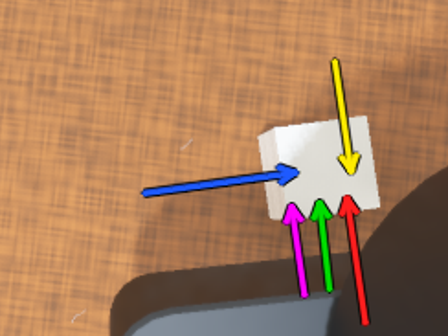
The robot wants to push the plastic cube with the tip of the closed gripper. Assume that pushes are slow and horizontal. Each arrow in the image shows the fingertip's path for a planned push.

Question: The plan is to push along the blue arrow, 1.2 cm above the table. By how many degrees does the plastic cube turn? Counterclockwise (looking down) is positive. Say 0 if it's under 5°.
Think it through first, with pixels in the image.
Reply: The push goes from [145, 193] to [294, 172].
In the image, it goes mostly right.
The center of mass is at [315, 169].
The push's line passes through the center of mass.
Pushing right, through the center of mass, slides it with almost no turn.
Answer: 0
